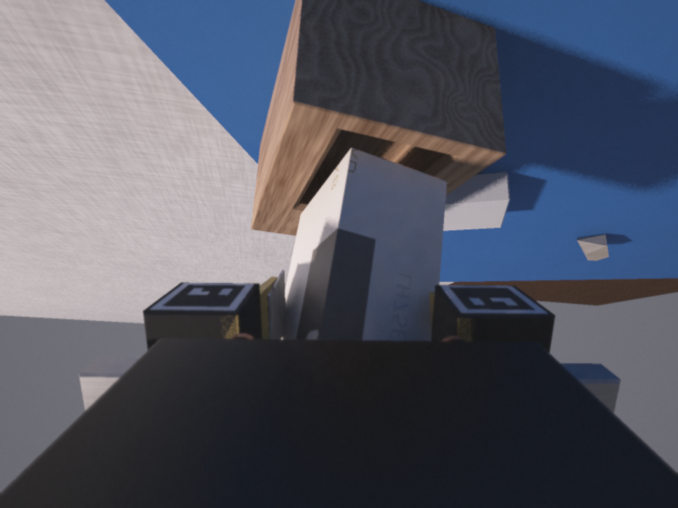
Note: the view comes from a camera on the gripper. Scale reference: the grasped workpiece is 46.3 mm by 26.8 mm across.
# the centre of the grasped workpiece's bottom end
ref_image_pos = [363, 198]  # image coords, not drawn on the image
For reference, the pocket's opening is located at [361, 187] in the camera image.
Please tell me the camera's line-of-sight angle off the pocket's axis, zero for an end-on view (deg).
64

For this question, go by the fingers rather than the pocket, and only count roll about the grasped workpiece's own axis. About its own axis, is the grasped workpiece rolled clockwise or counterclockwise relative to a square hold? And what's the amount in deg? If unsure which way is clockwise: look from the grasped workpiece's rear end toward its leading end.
21° clockwise

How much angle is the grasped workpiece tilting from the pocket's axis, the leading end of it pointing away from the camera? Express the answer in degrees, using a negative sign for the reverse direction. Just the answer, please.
3

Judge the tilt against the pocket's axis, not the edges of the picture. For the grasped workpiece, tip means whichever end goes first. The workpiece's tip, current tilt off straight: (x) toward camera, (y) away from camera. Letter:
y

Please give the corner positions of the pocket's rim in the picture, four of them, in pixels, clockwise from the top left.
[342, 134], [447, 158], [373, 220], [298, 208]

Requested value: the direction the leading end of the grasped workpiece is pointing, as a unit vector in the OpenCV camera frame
[0.15, -0.94, 0.32]

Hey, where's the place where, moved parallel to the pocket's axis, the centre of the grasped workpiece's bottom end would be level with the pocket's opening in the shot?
[363, 186]

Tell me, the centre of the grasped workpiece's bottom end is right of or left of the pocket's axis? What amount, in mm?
0.7 mm right

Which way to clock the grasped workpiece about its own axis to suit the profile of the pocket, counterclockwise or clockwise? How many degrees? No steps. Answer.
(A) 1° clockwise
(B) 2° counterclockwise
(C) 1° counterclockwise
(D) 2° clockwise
B

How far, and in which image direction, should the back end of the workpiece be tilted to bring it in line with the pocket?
6° to the right

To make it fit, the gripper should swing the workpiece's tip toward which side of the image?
Left

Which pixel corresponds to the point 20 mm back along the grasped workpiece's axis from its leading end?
[354, 260]

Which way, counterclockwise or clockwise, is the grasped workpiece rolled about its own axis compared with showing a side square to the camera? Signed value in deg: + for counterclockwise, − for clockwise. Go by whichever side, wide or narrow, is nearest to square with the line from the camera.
-20

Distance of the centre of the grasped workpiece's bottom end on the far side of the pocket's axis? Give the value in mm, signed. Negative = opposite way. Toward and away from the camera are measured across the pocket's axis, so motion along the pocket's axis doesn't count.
-0.3

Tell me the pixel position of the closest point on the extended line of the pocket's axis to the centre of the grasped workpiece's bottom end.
[361, 198]
